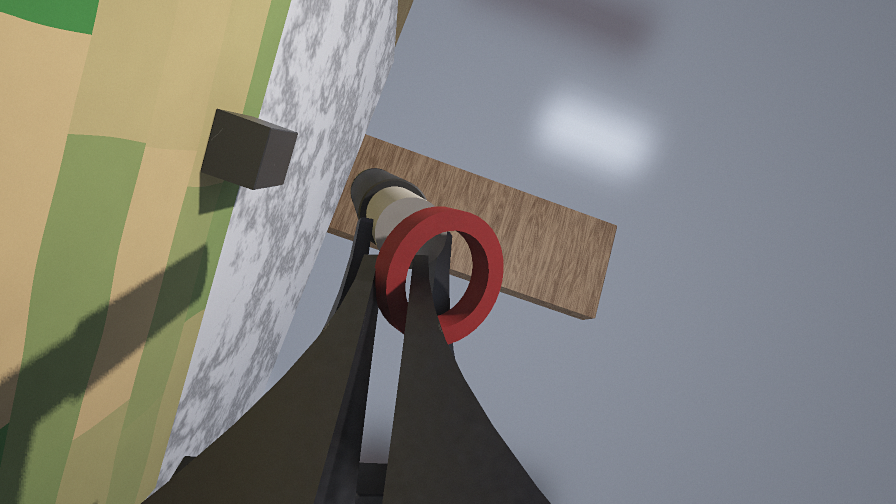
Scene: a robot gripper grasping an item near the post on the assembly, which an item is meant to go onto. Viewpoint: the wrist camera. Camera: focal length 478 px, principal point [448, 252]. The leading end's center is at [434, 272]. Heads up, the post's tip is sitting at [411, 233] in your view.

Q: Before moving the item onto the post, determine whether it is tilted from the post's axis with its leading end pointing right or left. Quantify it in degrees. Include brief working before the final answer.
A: Leading end at [434, 272]
10 mm back along its center line: [455, 282]
If it were straight, that would be at [441, 282]
The difference has a component of 13.7 px right
At about 3.92 px/mm, that's 13.7 / 3.92 = 3.5 mm
Its tail end leans asin(3.5 / 10) = 20° that way, so its leading end points left
Answer: Left, 20°

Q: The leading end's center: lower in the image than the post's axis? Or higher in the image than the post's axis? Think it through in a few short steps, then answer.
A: Leading end at [434, 272], post at [411, 233]
Gap along the axis ≈ 6.3 mm
Pushed straight on, it lands at [429, 267]
Its miss has a component of 34.2 px down in the image
Scale that way ≈ 3.53 px/mm
Offset = 34.2 / 3.53 = 9.7 mm
Answer: Lower

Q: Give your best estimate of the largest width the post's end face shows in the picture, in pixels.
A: 73 px

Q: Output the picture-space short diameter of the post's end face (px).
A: 70 px

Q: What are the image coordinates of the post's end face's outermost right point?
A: [446, 232]

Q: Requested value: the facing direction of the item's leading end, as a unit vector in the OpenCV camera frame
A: [-0.55, -0.21, 0.81]
